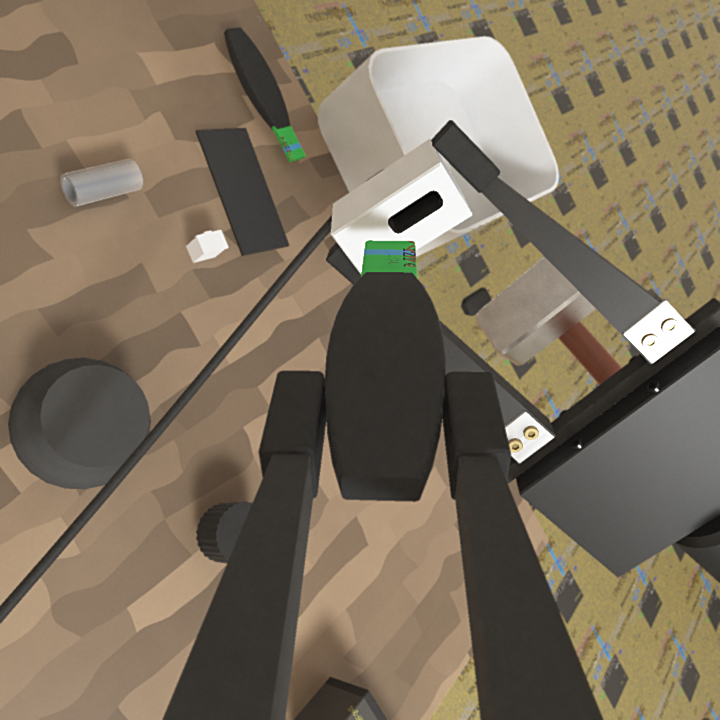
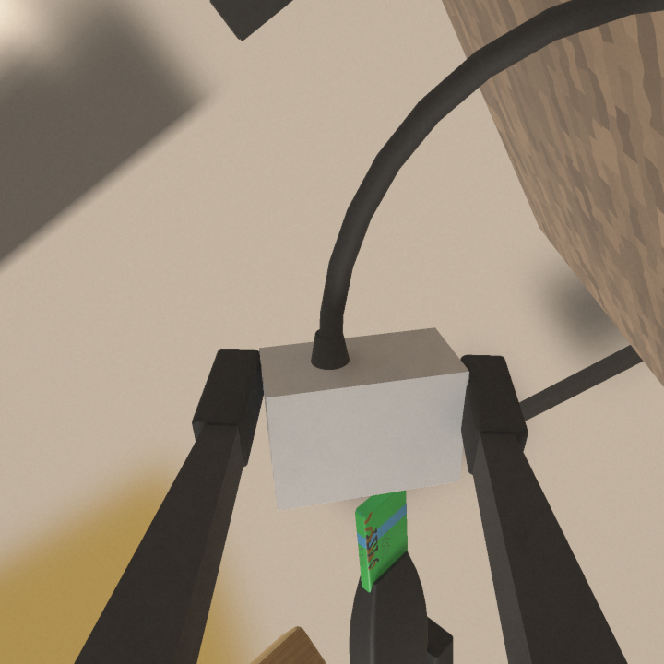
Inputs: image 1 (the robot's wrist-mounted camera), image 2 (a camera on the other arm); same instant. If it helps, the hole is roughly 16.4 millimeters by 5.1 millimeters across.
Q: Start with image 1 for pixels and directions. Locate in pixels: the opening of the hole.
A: [415, 212]
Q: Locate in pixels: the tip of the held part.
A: [390, 245]
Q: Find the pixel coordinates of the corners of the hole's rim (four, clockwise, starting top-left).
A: [387, 220], [434, 190], [443, 204], [396, 233]
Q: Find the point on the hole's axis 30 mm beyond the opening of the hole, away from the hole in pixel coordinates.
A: [425, 253]
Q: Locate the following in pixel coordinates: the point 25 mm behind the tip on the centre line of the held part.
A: [388, 284]
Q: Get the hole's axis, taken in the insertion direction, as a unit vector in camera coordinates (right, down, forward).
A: [-0.02, -0.55, 0.83]
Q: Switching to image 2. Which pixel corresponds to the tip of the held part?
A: [380, 495]
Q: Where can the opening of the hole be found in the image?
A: [334, 468]
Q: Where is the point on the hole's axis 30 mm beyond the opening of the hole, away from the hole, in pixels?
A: [338, 563]
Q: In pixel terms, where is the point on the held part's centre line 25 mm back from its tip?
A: [385, 566]
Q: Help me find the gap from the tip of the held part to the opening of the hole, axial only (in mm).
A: 9.0
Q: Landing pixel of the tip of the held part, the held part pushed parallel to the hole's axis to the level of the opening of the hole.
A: [381, 465]
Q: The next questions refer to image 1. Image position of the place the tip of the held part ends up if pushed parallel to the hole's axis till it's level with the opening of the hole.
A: [388, 233]
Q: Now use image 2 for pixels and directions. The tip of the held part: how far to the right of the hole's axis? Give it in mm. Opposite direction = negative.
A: +10.4
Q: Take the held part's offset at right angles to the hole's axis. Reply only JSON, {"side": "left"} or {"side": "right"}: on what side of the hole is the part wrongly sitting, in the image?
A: {"side": "right"}
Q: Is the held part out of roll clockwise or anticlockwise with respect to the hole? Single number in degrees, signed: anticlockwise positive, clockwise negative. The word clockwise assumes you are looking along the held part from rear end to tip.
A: -33.4
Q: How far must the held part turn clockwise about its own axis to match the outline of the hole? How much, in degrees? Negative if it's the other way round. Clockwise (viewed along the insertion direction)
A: -33.4
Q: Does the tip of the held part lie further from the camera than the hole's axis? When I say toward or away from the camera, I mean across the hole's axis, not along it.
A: yes
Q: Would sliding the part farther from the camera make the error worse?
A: Yes
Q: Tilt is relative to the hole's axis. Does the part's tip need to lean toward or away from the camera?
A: It needs to lean away from the camera.
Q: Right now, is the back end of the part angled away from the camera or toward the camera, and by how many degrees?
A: Away from the camera, 2.8 degrees
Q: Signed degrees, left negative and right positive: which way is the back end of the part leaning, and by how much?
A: +2.9°
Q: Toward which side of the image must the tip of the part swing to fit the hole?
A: Right
